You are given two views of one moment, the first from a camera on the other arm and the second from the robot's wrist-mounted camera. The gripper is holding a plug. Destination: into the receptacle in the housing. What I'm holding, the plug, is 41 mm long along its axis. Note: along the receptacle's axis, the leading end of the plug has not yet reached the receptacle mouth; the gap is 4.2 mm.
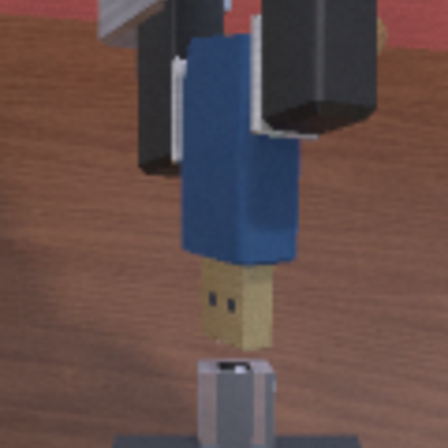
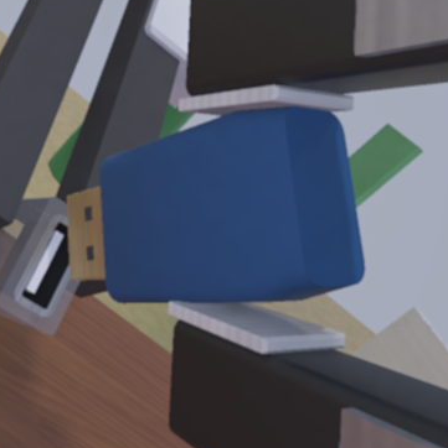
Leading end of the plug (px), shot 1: (235, 341)
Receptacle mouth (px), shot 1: (234, 366)
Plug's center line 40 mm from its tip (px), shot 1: (241, 42)
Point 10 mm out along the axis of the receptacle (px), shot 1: (235, 298)
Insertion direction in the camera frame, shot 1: [0.00, 0.99, 0.12]
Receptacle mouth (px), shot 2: (52, 265)
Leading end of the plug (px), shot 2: (81, 237)
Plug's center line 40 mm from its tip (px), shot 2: (318, 195)
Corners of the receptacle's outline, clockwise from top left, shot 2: (58, 220), (82, 236), (46, 310), (20, 295)
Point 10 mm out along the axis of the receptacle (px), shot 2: (85, 270)
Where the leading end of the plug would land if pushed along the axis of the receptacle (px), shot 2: (67, 236)
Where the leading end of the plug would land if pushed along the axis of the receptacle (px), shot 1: (235, 370)
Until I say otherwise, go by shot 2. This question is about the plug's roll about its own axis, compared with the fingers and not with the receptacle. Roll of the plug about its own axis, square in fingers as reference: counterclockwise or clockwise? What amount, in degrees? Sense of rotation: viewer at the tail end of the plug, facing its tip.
Clockwise, 1°
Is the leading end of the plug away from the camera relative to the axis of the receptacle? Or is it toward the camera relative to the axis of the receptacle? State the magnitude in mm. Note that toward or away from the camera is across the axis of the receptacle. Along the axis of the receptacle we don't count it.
Away, 2.0 mm
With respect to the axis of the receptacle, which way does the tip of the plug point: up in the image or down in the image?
Down
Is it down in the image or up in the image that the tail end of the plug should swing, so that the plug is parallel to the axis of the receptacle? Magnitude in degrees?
Down, 8°
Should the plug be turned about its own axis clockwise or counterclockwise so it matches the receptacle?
Clockwise
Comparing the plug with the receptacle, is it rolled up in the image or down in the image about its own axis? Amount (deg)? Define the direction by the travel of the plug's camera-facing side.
Down, 28°
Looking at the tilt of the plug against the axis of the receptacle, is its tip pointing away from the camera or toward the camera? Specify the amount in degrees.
Toward, 3°
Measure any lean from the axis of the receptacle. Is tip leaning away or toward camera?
toward
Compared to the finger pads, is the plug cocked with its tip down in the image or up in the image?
Down
